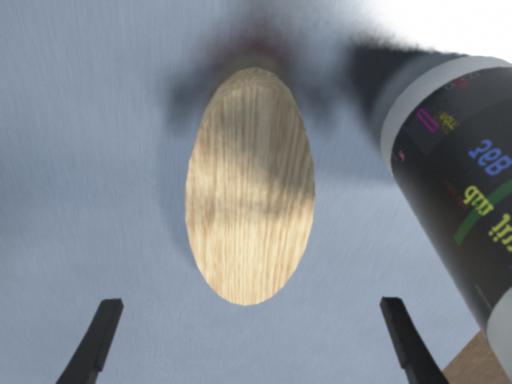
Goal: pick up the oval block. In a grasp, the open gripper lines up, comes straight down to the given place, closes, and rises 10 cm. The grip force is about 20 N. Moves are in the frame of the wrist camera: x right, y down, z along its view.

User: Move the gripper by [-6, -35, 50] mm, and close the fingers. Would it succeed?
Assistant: Yes

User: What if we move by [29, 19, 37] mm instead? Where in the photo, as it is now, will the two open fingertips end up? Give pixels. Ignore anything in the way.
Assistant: [217, 318] and [414, 317]

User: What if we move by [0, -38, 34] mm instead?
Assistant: [151, 193] and [353, 193]
